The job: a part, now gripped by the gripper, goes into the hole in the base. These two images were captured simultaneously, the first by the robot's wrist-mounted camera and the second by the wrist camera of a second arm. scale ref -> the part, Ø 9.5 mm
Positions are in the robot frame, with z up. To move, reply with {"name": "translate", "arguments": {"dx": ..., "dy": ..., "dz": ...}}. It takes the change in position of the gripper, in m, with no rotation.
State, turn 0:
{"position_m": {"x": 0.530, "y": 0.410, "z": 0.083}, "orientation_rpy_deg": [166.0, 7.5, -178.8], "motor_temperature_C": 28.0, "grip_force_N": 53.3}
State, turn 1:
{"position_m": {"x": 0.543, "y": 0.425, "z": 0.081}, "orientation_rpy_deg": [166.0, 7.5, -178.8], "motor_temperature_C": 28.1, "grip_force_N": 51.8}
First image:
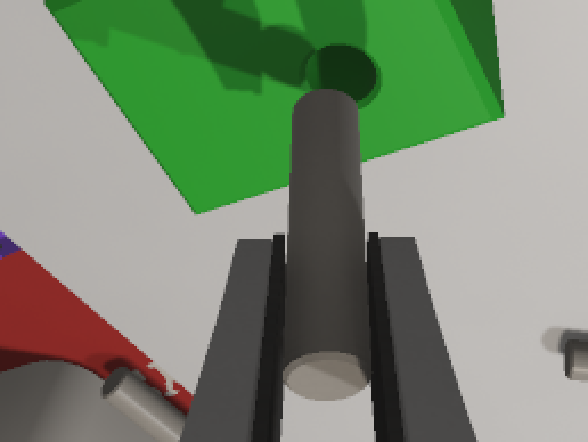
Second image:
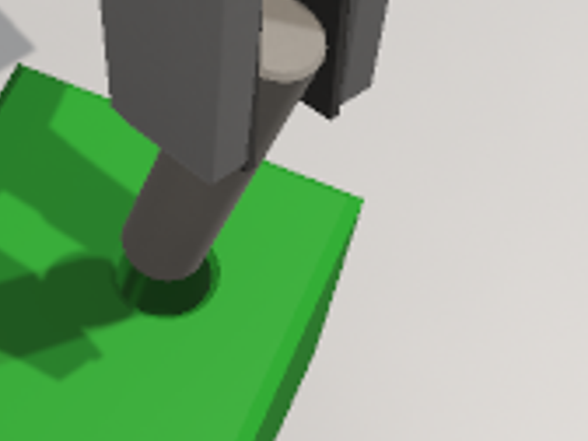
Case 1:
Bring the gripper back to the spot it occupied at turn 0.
{"name": "translate", "arguments": {"dx": -0.013, "dy": -0.015, "dz": 0.002}}

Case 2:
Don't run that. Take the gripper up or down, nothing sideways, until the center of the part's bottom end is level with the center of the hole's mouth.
{"name": "translate", "arguments": {"dx": 0.000, "dy": 0.000, "dz": -0.008}}

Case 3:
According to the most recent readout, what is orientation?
[166.0, 7.5, -178.8]
